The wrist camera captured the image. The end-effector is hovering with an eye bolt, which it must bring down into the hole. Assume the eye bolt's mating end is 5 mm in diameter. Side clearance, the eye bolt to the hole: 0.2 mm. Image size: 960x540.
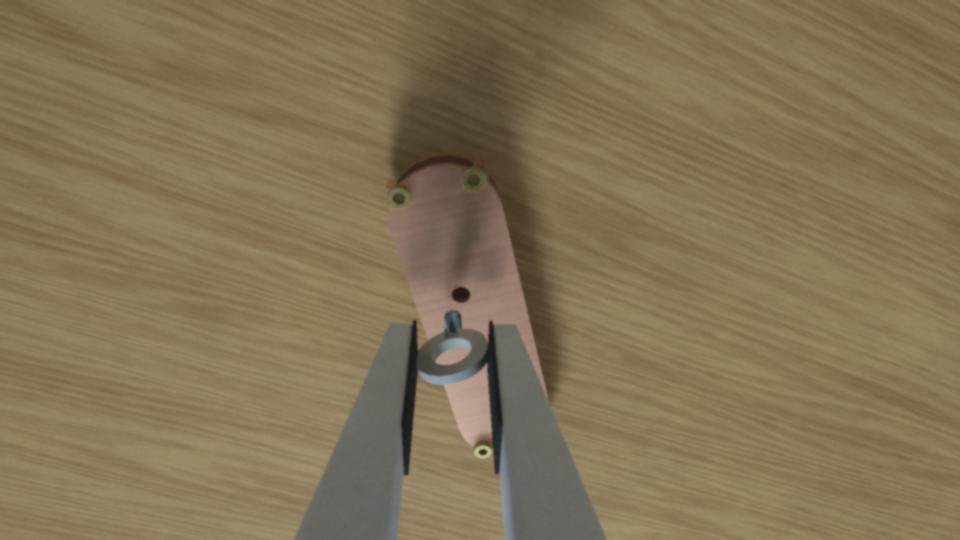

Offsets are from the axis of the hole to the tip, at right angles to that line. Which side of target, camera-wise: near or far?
Far.
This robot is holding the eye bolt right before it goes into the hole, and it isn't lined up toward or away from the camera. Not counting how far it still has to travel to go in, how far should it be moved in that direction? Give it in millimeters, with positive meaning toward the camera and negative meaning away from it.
+3.3 mm
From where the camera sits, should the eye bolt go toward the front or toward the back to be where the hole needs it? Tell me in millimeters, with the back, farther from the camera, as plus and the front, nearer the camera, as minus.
-3.3 mm
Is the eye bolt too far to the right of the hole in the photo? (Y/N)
N
